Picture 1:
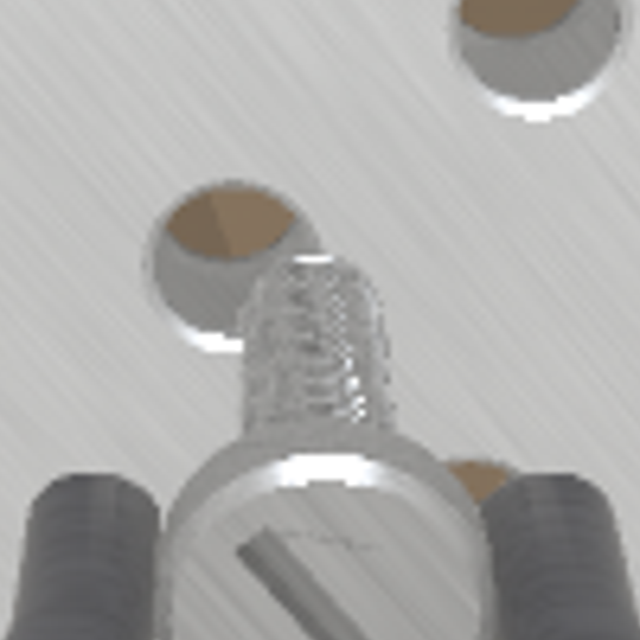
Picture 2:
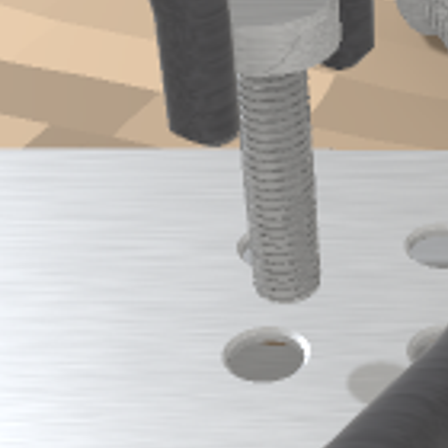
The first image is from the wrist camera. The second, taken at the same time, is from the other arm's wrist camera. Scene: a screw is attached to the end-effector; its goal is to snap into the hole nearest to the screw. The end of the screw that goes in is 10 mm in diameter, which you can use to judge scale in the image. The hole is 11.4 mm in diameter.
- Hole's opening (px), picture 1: (233, 267)
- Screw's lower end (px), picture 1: (311, 319)
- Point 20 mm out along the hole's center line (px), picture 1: (240, 369)
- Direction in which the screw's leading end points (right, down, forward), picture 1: [0.00, -0.40, 0.92]
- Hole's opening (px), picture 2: (266, 353)
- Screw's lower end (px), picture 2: (287, 284)
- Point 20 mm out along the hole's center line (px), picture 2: (259, 245)
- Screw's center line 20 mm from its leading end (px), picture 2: (278, 172)
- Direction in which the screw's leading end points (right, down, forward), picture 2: [-0.05, 0.80, 0.59]
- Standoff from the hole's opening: 10 mm
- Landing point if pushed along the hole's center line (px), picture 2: (290, 337)
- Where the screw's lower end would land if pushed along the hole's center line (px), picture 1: (305, 269)
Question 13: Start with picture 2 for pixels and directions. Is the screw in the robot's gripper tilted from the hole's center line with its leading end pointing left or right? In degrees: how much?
1° right
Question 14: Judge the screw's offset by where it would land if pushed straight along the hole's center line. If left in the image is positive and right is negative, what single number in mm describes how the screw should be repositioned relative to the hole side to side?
+4 mm
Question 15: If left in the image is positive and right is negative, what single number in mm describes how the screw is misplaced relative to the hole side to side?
-4 mm
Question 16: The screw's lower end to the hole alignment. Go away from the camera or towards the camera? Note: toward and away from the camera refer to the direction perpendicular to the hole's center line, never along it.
Towards
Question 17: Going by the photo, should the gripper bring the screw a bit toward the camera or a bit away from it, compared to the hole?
A bit toward the camera, 3 mm.
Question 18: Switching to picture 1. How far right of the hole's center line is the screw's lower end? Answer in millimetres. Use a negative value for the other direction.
5
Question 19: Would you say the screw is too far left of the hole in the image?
No
